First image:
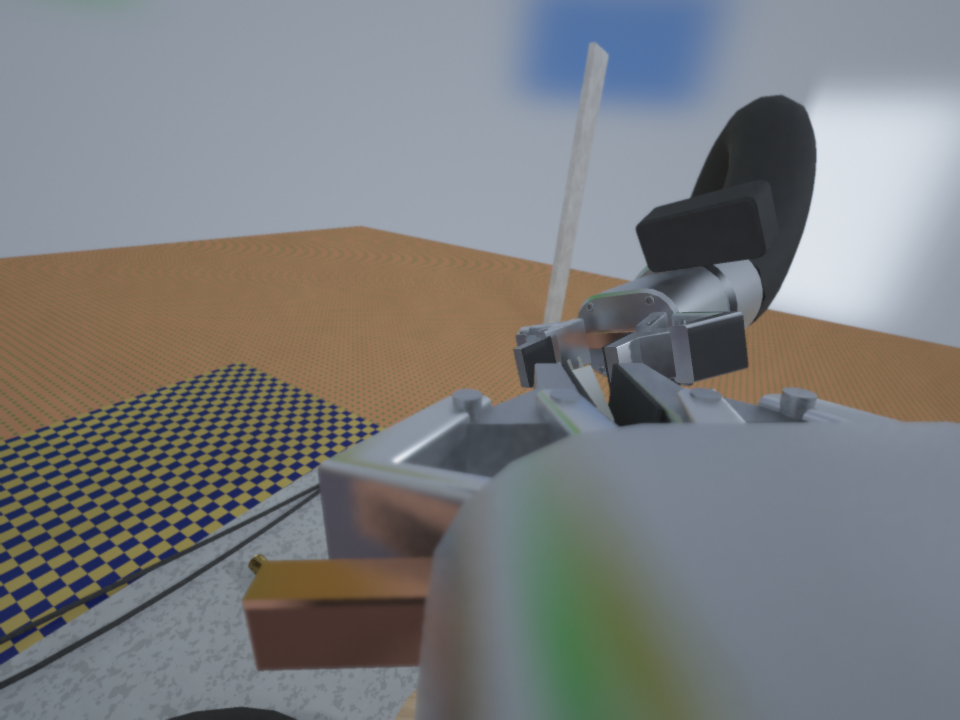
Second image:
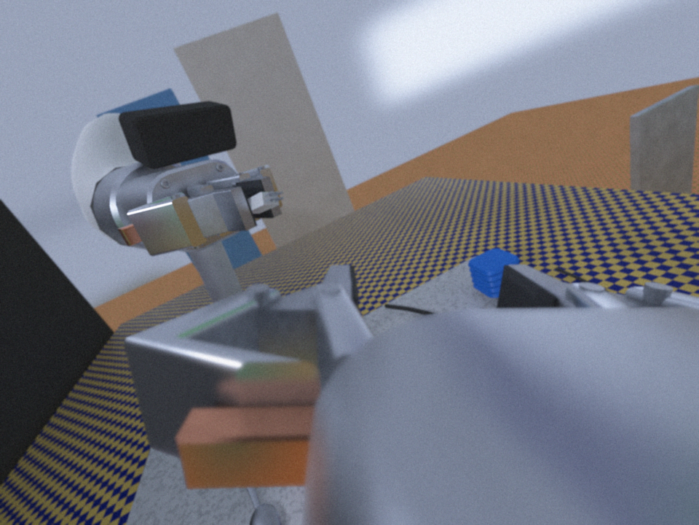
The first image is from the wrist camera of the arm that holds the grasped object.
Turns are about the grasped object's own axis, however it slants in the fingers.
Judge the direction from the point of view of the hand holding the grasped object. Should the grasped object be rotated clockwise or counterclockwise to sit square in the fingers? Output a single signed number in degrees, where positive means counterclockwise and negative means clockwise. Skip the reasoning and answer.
-20

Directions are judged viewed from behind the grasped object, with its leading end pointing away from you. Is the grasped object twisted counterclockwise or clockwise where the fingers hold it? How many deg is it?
20° counterclockwise

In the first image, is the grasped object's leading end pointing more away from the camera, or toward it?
away

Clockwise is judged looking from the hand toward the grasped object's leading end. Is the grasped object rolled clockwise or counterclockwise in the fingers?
counterclockwise

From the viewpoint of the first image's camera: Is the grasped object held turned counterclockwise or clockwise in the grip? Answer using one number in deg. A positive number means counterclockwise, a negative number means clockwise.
20
